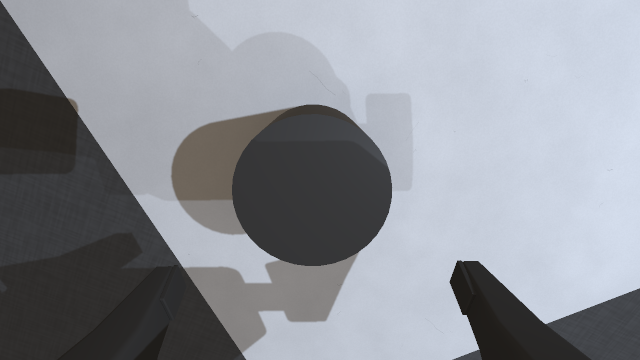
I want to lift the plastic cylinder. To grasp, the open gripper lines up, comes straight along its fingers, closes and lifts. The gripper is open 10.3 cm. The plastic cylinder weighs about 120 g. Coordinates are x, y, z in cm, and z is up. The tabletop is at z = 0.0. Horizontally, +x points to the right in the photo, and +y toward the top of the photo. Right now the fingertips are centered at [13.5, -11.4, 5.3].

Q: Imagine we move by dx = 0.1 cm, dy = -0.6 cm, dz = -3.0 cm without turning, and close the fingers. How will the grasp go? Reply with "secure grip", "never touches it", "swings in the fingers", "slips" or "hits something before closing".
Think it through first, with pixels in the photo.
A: Open fingertips: [211, 249] and [427, 246]
Their height above the table: 2.2 cm
Way in: clear.
Between the pads: nothing. They close 0.3 cm to the side of it.
Answer: never touches it
